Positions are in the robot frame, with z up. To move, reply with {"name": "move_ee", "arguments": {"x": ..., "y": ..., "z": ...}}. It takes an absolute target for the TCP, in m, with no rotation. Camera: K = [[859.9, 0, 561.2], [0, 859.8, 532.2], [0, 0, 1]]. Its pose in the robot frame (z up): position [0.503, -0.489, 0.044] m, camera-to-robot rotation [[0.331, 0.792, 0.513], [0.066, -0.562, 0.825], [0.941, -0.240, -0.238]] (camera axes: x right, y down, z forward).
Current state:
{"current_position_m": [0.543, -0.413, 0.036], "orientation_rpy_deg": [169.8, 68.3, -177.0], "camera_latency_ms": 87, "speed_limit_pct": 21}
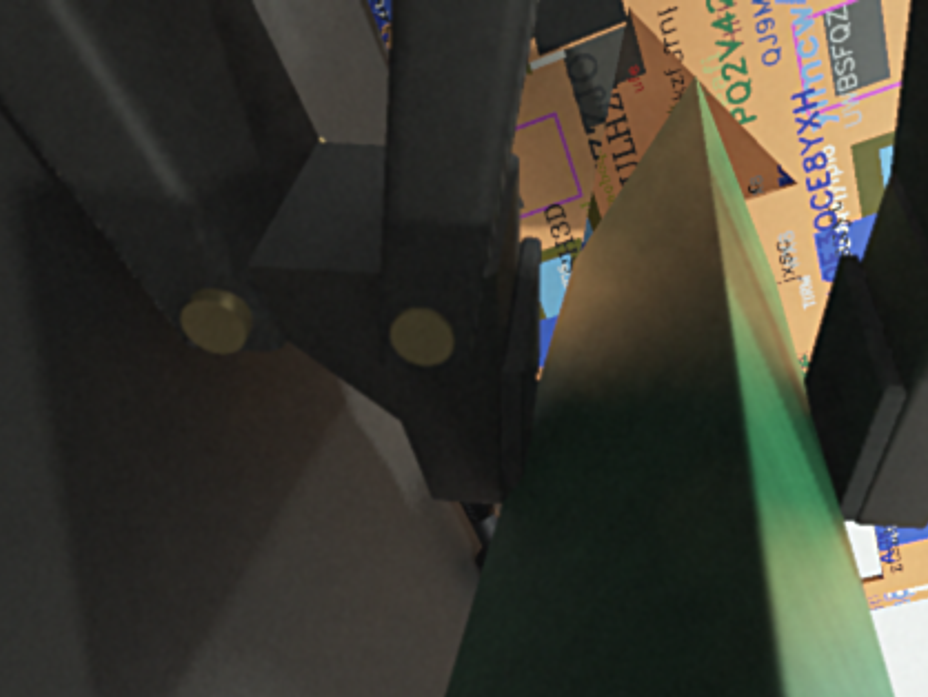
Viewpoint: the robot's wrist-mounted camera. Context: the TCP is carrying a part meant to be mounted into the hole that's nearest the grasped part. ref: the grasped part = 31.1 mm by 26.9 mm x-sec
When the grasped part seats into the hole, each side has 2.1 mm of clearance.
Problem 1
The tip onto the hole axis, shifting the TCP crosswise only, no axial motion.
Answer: {"name": "move_ee", "arguments": {"x": 0.539, "y": -0.413, "z": 0.036}}
